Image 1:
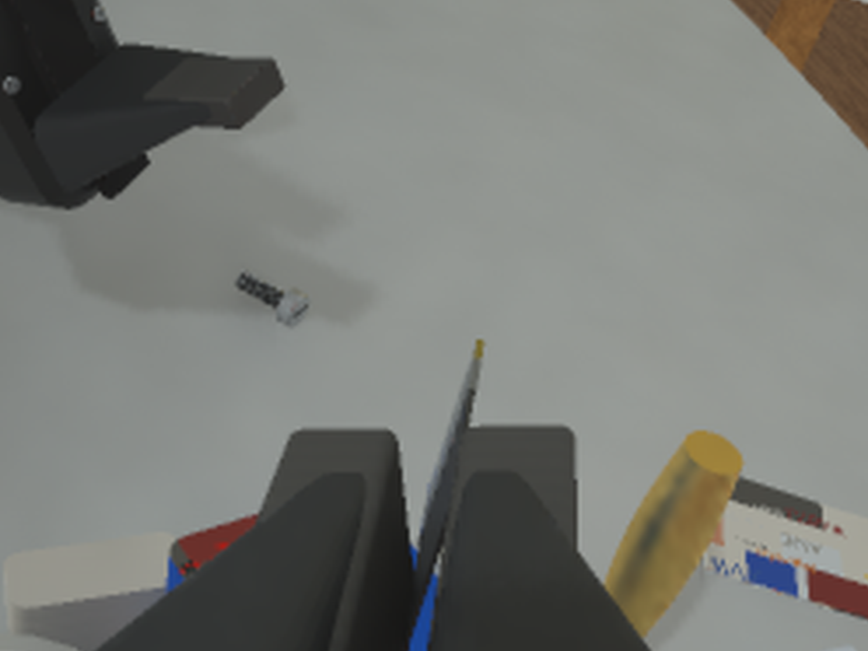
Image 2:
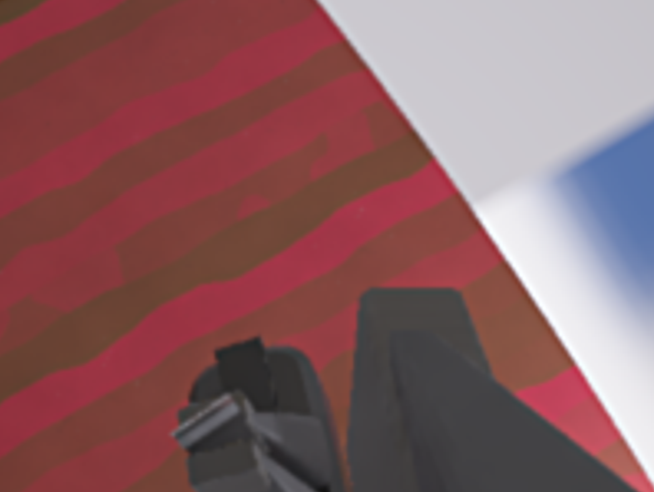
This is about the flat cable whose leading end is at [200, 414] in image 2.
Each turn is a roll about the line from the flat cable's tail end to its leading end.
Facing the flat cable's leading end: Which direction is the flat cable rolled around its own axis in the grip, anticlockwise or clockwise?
Anticlockwise
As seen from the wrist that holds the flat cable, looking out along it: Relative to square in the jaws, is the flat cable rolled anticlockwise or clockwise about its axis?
Clockwise
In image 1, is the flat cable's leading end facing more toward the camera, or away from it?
Away
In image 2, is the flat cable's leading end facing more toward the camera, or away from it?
Toward
